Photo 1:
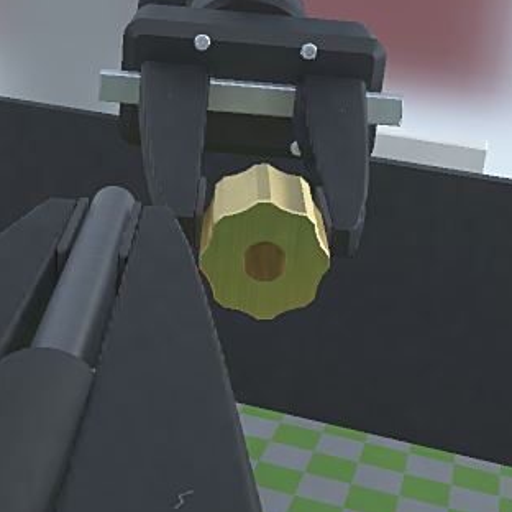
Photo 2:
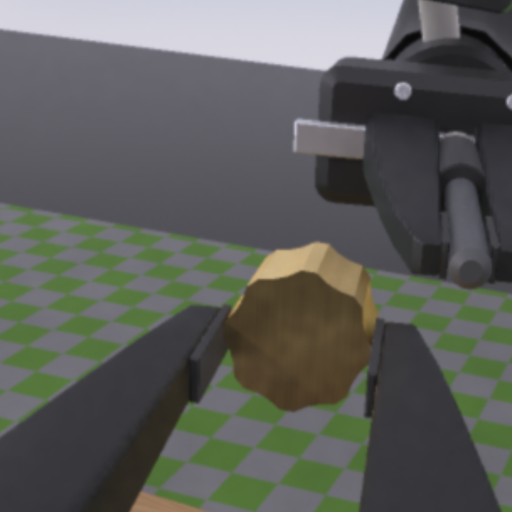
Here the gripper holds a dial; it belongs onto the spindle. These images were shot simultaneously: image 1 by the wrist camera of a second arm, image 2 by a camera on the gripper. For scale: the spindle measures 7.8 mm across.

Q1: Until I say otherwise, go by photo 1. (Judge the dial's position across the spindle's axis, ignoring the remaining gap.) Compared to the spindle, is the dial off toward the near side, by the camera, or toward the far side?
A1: Toward the far side, 8 mm.
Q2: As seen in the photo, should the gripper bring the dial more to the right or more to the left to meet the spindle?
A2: It should bring it more to the left.
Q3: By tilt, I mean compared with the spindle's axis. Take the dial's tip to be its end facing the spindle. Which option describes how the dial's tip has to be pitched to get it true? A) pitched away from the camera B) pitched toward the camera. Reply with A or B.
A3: B
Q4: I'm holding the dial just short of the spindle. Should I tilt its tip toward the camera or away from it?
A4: Toward the camera.
